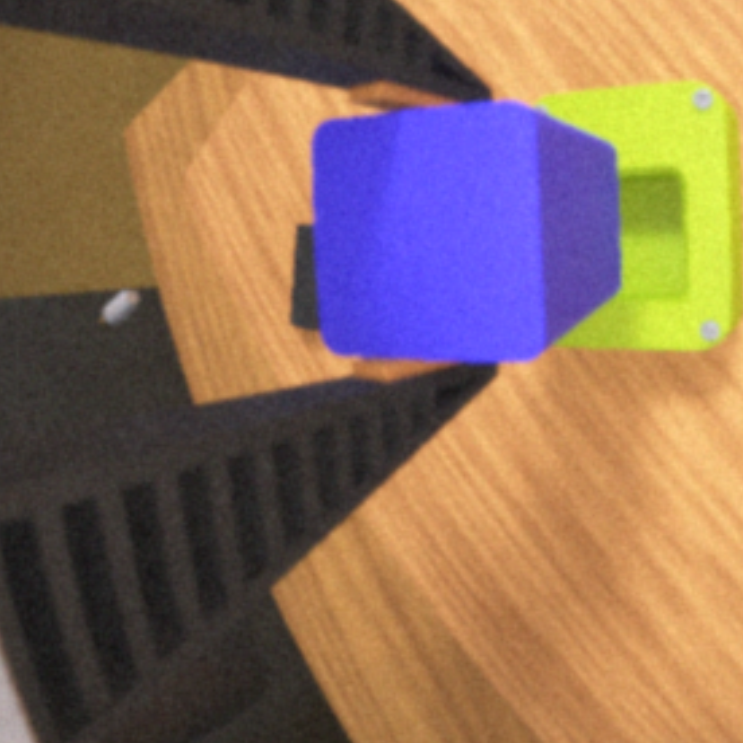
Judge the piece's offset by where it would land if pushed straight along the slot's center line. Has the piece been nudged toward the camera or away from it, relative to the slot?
Away from it

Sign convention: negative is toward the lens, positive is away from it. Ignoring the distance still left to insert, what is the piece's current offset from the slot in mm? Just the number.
3.1

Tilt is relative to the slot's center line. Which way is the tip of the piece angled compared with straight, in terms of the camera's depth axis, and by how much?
Away from the camera, 9°

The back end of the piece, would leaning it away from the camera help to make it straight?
Yes

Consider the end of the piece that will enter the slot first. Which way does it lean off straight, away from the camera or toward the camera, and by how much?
Away from the camera, 9°

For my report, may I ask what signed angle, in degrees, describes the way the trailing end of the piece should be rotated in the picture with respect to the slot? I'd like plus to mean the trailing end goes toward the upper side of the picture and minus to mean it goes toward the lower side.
+2°

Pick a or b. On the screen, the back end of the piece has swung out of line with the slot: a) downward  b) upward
a

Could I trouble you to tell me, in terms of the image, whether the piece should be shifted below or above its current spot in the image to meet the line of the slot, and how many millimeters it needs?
Below, 4.5 mm

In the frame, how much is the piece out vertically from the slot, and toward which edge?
4.5 mm, toward the top edge

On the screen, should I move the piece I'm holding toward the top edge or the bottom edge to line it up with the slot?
bottom
